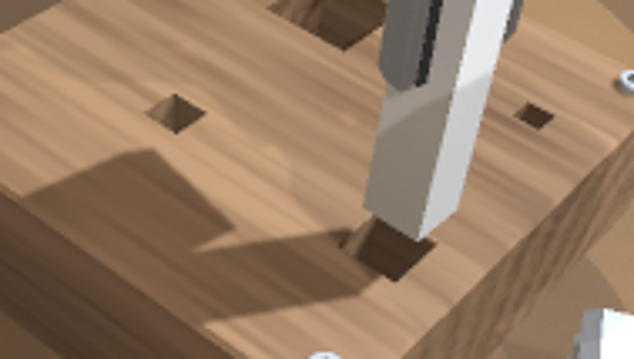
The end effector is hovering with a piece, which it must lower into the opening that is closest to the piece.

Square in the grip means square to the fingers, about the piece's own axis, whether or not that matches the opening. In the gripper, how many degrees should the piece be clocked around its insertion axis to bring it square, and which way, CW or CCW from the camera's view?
11° CW

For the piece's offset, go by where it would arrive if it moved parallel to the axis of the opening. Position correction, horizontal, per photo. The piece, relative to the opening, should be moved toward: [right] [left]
Left
